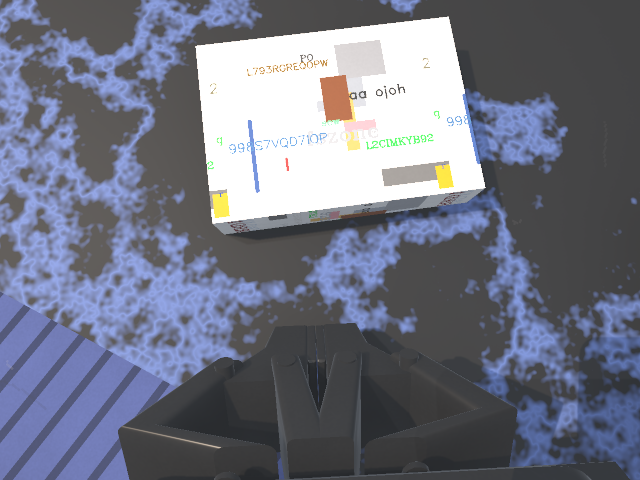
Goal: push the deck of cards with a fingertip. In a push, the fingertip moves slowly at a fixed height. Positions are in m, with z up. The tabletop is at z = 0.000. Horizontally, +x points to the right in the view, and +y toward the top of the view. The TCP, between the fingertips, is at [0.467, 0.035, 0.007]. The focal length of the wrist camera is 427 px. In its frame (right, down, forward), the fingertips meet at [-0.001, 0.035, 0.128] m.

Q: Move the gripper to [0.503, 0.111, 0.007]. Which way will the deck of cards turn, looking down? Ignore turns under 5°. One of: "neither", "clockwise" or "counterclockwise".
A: counterclockwise

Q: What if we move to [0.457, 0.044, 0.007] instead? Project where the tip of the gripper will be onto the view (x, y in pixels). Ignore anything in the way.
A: [282, 328]
